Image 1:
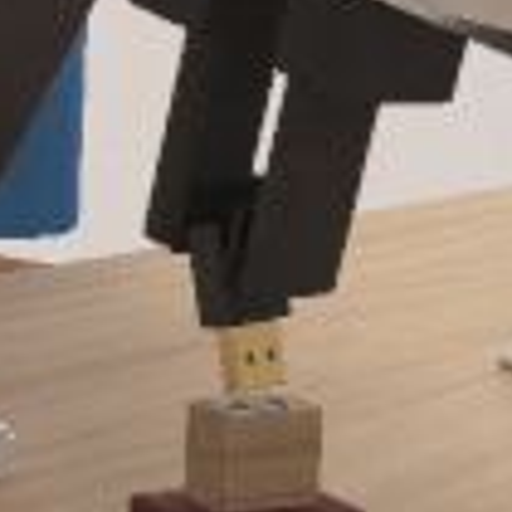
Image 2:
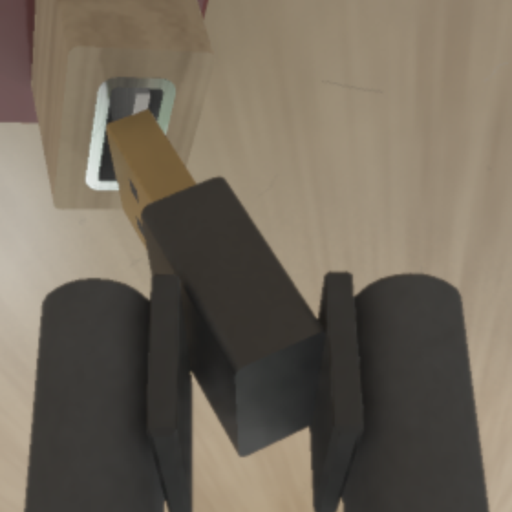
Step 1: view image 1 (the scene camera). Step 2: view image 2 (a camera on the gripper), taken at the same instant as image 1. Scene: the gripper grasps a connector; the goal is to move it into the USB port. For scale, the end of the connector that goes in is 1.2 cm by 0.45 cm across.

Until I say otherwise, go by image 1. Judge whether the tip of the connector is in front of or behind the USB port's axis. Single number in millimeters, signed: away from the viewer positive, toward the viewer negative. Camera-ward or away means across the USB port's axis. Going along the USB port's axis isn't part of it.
0.0
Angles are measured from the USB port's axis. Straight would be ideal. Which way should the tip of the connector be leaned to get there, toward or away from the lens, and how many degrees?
Away from the lens, 8°
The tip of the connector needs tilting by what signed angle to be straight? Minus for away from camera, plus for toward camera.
-8°
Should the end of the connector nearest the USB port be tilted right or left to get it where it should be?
left
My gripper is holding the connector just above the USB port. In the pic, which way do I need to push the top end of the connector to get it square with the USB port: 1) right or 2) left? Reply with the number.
1
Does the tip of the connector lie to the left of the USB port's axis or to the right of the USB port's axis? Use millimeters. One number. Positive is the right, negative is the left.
0.0
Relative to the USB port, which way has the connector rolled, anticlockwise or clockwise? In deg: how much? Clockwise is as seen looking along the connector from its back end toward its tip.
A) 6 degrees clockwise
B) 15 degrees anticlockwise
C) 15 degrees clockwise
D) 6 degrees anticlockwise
B
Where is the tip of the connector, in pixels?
[256, 388]
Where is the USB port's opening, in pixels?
[255, 405]
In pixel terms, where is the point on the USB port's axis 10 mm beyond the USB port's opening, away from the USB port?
[258, 351]
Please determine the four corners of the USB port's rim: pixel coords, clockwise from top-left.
[217, 405], [278, 400], [292, 406], [232, 411]
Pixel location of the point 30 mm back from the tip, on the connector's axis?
[232, 223]
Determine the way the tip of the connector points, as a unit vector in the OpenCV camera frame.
[0.14, 0.99, 0.08]
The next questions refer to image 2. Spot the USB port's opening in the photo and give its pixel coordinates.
[128, 137]
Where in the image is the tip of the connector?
[134, 161]
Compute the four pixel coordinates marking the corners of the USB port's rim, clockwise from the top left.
[111, 86], [164, 88], [144, 181], [96, 181]
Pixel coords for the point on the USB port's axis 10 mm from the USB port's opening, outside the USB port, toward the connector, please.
[147, 215]
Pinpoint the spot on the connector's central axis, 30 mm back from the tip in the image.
[278, 398]
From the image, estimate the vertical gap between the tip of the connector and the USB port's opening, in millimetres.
3.1 mm
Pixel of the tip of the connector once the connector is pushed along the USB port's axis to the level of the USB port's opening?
[128, 137]
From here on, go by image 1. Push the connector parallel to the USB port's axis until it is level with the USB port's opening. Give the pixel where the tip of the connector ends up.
[255, 405]
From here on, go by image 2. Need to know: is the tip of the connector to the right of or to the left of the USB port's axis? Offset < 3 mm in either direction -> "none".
none
